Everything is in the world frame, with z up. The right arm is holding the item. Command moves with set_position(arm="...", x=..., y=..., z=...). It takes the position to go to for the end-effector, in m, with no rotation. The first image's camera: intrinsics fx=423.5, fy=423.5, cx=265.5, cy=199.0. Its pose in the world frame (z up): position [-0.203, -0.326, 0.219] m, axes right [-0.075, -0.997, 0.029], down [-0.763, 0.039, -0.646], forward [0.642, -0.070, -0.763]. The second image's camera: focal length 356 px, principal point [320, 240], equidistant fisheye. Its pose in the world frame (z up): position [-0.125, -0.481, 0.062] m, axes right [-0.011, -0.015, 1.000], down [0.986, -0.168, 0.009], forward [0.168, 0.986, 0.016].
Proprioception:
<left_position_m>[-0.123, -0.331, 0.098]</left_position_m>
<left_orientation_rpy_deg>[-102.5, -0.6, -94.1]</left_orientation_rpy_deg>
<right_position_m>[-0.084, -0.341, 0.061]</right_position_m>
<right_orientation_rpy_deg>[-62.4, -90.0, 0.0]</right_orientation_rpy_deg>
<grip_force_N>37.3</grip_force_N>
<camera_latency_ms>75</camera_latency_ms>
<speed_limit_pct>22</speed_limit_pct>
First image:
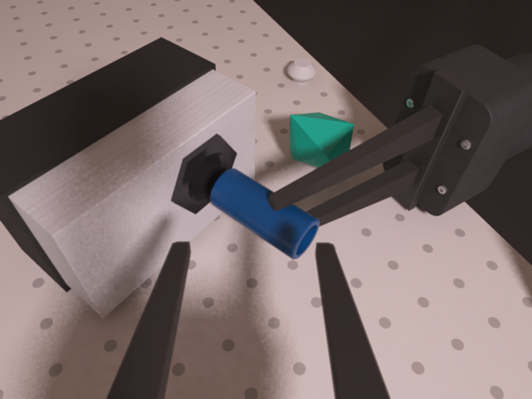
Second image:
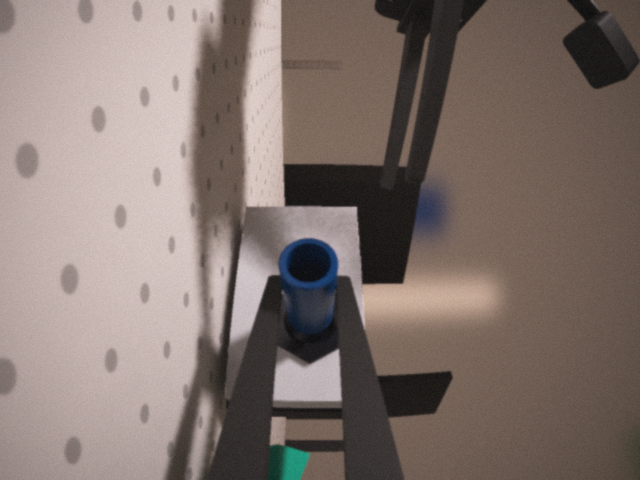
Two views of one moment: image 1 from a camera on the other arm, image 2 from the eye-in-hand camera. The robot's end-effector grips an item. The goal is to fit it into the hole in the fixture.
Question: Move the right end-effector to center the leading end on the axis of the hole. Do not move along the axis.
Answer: set_position(arm="right", x=-0.084, y=-0.341, z=0.061)

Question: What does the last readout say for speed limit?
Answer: 22%
